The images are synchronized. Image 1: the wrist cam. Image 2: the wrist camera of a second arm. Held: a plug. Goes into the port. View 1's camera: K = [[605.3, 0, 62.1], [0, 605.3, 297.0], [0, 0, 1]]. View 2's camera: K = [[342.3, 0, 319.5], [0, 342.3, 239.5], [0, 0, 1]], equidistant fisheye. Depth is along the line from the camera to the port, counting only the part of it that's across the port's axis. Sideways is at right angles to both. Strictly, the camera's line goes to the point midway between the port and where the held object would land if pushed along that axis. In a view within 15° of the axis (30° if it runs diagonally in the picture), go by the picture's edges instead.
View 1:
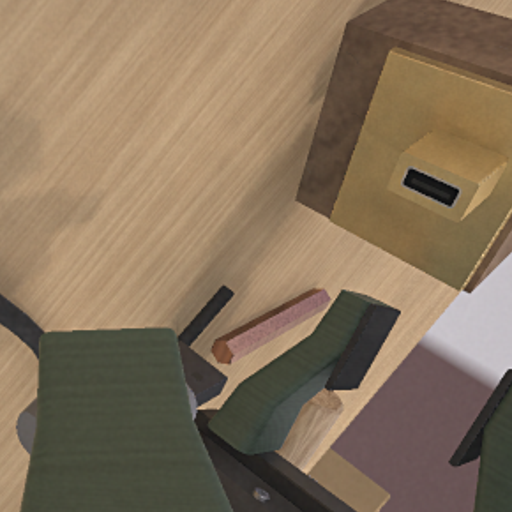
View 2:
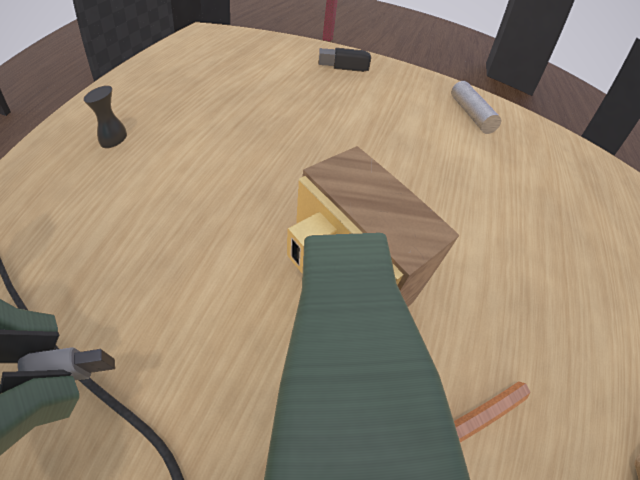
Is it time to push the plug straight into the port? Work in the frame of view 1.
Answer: No. Tilt the plug's back end 7° down in the image and 19° away from the camera, pivoting on its tip. Move the plug 1 mm down in the image. Then push it straight in.
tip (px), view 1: (200, 366)
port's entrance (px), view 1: (430, 187)
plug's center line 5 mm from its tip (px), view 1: (184, 375)
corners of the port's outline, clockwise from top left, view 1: (409, 167), (460, 189), (451, 207), (402, 184)
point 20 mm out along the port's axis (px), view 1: (386, 222)
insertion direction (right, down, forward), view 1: [0.77, -0.50, 0.40]
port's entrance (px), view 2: (295, 252)
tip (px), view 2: (108, 359)
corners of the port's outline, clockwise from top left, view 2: (292, 238), (300, 247), (298, 265), (291, 256)
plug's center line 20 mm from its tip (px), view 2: (65, 365)
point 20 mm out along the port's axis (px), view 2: (253, 276)
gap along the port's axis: 84 mm
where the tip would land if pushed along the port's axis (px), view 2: (294, 251)
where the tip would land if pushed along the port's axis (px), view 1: (428, 183)

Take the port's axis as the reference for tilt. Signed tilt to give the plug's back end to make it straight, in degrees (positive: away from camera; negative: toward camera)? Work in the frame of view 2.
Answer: -10°
